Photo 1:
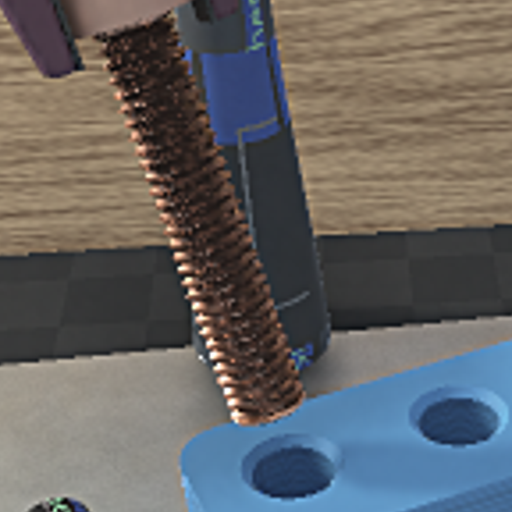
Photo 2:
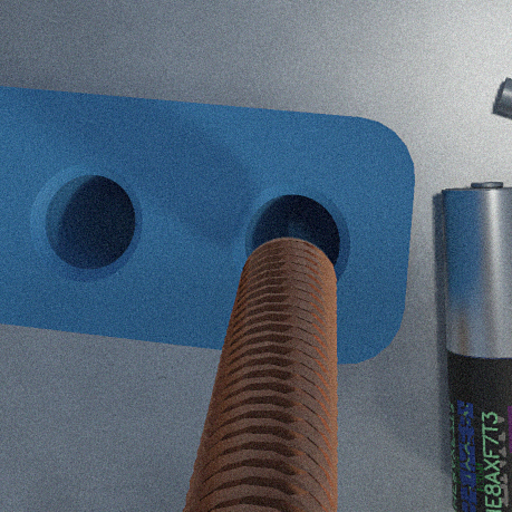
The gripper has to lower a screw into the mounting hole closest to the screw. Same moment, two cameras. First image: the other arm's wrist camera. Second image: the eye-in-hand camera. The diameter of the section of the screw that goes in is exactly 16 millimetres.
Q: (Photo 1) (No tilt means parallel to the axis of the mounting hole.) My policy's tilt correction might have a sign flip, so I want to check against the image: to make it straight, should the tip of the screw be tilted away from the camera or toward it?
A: The tip should be tilted away from the camera.
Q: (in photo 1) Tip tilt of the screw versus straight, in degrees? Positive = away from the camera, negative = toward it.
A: -16.7°
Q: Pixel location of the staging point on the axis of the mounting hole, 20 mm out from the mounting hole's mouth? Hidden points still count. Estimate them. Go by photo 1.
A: [283, 386]
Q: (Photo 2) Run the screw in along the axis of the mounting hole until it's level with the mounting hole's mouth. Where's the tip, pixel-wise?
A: [298, 271]
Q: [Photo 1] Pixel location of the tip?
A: [270, 410]
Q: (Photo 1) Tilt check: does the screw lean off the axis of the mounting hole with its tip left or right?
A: Right
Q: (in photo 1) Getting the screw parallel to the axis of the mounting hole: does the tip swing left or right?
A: Left
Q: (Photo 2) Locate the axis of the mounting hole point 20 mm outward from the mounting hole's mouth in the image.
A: [271, 254]
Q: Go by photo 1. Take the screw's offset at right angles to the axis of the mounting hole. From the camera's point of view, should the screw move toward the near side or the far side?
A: Toward the near side.
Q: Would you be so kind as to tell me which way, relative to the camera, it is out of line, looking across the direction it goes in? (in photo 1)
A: Away from the camera
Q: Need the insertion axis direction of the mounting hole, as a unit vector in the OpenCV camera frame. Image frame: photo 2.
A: [0.10, 0.11, 0.99]
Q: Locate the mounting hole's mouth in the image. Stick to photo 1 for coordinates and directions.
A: [292, 465]
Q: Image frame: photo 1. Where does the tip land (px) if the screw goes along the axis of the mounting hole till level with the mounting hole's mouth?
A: [276, 455]
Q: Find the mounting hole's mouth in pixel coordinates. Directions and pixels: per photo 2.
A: [290, 243]
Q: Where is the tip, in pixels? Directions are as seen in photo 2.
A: [288, 279]
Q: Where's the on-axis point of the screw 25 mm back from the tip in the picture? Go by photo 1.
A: [229, 295]
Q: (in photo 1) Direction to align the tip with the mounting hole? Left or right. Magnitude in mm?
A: 3 mm right
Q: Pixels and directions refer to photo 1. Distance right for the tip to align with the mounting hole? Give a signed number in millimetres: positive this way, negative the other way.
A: 3
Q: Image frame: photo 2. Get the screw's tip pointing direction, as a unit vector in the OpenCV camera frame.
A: [0.01, -0.23, 0.97]
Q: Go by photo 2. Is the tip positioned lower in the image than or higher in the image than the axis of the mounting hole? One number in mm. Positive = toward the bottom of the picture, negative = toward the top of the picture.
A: 5
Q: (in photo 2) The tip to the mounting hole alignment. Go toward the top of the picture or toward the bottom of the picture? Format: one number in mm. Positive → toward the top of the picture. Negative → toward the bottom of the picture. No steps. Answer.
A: 5
